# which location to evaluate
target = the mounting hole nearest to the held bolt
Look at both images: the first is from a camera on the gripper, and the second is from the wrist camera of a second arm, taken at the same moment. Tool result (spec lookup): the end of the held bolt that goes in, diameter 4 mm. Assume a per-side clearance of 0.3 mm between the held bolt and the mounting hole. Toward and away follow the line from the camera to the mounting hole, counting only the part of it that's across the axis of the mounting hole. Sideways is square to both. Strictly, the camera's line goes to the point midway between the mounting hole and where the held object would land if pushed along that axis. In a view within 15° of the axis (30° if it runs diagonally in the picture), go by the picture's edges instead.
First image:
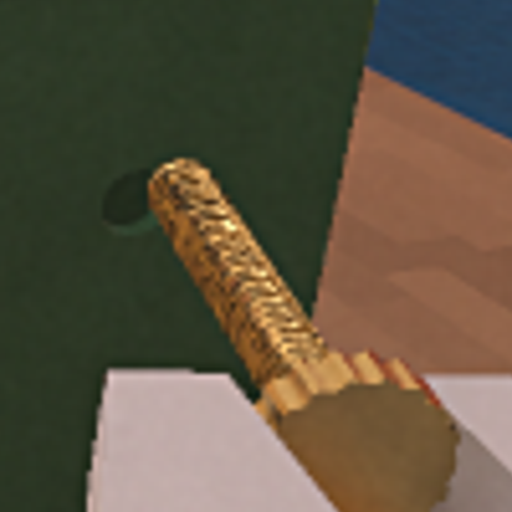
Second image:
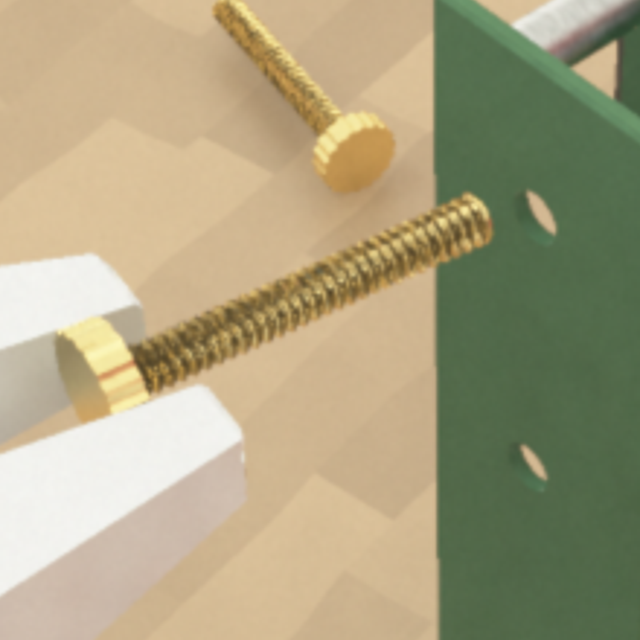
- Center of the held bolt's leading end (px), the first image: (178, 187)
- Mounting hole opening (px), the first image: (136, 202)
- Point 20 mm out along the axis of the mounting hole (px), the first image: (280, 352)
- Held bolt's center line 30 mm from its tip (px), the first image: (341, 445)
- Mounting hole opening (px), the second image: (534, 217)
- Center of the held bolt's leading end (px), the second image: (479, 217)
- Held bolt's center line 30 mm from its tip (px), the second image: (113, 383)
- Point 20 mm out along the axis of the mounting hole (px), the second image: (327, 349)
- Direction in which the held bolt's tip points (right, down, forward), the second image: [0.85, -0.42, 0.33]
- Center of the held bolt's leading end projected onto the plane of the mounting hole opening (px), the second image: (534, 182)
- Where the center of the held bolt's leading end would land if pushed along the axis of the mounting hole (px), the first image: (143, 152)
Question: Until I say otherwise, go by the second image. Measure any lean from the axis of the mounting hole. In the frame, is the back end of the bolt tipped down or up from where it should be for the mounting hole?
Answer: up
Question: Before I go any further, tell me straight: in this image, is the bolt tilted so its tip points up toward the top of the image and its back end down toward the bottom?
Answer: No
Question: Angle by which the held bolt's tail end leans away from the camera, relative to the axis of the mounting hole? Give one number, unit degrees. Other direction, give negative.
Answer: 6
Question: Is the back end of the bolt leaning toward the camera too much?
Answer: No
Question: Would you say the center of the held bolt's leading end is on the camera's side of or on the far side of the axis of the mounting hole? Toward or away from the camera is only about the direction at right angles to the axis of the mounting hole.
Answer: Camera's side
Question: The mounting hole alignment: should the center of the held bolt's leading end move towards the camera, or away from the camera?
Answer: Away
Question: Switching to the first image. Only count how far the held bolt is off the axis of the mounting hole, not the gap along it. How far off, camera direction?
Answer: 2.5 mm too close to the camera.
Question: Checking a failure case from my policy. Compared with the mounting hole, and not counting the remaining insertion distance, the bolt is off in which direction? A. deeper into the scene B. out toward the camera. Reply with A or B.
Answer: B
